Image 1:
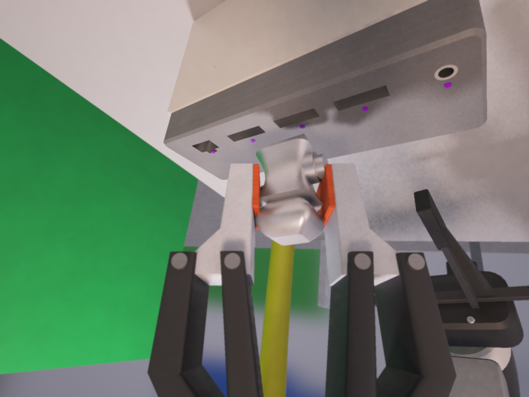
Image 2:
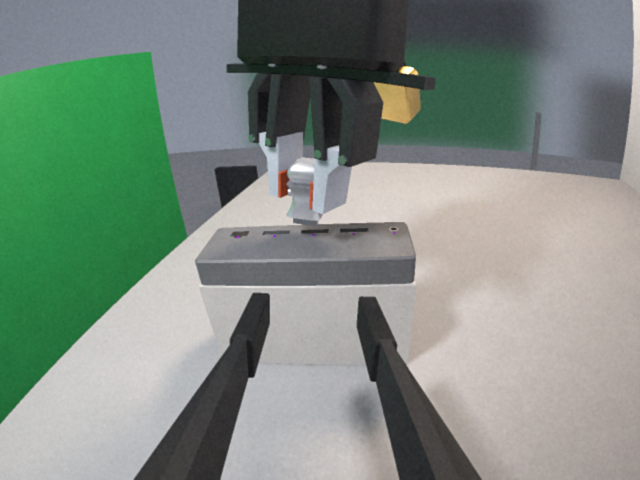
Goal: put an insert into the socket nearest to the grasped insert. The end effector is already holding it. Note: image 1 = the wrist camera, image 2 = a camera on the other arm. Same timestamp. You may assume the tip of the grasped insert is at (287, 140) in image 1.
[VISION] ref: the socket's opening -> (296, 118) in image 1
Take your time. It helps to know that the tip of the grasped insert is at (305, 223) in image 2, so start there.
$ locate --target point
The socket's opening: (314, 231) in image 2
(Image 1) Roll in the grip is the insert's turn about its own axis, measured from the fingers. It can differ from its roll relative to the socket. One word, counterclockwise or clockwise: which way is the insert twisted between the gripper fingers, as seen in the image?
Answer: counterclockwise
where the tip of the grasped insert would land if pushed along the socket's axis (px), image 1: (289, 126)
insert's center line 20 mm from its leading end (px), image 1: (289, 185)
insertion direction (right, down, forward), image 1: [0.12, -0.93, 0.36]
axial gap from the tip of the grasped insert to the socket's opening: 7 mm
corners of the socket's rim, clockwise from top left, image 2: (301, 229), (328, 229), (328, 232), (300, 233)
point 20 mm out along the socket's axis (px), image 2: (311, 202)

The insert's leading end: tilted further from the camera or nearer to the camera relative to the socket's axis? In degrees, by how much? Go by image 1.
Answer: 3° further
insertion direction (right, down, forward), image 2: [0.08, 0.88, 0.47]
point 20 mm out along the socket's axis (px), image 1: (291, 163)

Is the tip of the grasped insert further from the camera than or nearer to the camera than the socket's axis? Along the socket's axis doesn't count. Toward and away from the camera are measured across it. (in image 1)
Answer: further

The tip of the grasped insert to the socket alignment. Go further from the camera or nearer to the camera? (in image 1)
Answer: nearer

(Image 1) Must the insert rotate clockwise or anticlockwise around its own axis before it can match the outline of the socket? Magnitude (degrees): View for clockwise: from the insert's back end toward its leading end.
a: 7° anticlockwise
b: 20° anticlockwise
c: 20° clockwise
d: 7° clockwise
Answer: a
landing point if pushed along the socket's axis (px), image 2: (306, 233)
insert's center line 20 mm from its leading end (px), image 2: (306, 194)
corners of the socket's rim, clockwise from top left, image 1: (273, 121), (313, 108), (320, 116), (280, 128)

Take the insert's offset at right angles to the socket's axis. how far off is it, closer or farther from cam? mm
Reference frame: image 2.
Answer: closer, 2 mm

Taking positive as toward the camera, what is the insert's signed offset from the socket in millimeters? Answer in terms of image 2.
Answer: +2 mm
